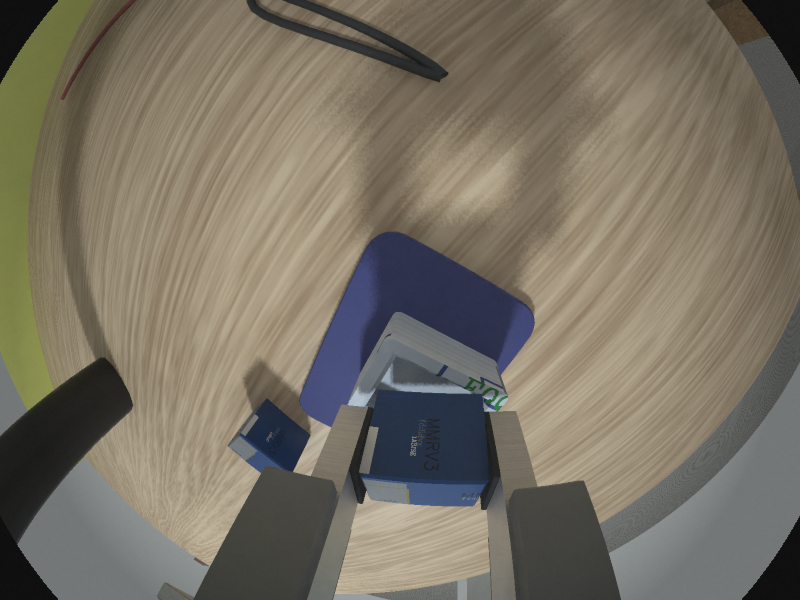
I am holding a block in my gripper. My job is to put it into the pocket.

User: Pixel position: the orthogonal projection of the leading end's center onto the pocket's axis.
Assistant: (424,414)
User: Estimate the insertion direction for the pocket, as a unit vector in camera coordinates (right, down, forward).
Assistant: [0.11, -0.33, 0.94]
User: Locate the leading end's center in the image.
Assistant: (429,411)
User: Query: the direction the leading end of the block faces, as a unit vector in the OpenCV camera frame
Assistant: [0.12, -0.52, 0.84]
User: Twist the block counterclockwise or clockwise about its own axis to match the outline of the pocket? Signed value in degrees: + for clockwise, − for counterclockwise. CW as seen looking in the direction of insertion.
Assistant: 28.5
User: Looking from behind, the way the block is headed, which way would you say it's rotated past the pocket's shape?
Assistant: Counterclockwise.
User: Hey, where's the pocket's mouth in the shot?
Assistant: (425,407)
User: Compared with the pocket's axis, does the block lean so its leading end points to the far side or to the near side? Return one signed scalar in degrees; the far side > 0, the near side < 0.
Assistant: -12.3
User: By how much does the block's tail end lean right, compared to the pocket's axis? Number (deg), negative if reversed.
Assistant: -1.4
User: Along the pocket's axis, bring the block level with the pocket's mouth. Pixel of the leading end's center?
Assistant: (429,403)
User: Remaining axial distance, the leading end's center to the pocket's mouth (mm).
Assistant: 4.6 mm
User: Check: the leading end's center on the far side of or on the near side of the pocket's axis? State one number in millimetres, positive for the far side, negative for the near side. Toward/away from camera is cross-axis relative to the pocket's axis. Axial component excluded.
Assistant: -1.9
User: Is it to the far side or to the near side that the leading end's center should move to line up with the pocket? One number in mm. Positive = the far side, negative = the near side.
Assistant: 1.9
